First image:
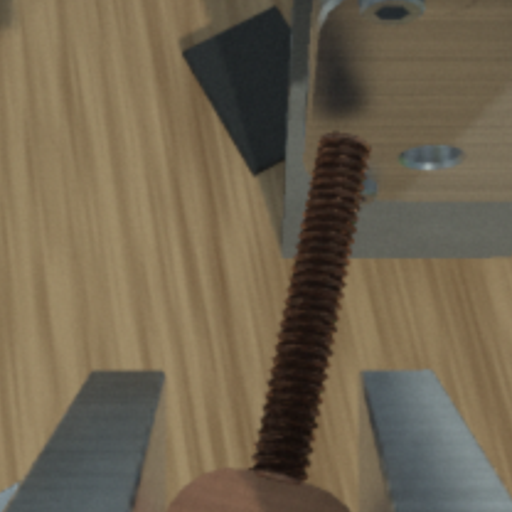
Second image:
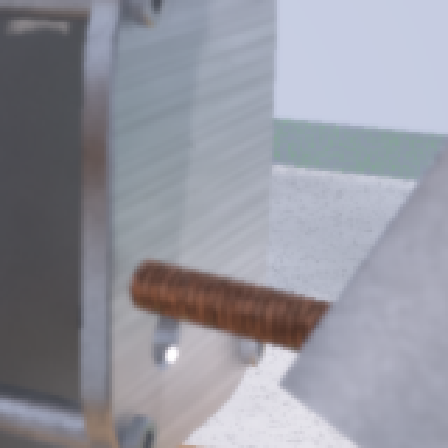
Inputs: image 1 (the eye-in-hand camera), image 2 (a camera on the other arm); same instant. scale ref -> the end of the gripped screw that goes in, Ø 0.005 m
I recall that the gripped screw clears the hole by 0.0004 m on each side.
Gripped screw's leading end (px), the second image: [144, 284]
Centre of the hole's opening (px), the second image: [167, 336]
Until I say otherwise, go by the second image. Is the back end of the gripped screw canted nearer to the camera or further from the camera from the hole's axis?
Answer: Nearer
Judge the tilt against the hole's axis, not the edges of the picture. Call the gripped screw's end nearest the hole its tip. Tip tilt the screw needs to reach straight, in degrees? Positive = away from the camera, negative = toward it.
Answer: -12°
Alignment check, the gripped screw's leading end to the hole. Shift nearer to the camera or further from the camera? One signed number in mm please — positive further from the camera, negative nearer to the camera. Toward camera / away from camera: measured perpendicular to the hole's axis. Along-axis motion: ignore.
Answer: 11.4
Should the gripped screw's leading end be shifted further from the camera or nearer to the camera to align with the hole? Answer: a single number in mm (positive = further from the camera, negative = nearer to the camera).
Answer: 11.4
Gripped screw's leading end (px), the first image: [345, 142]
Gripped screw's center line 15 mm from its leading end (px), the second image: [285, 320]
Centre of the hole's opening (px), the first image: [432, 157]
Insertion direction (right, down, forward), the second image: [-0.86, -0.13, 0.50]
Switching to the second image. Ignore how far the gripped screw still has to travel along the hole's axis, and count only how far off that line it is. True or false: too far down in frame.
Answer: False
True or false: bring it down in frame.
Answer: True
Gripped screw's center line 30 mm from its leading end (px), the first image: [276, 487]
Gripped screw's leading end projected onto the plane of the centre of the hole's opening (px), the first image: [345, 125]
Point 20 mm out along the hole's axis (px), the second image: [366, 374]
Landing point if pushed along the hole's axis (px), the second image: [128, 281]
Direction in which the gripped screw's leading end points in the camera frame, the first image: [0.21, -0.85, 0.48]
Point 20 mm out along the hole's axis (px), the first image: [446, 368]
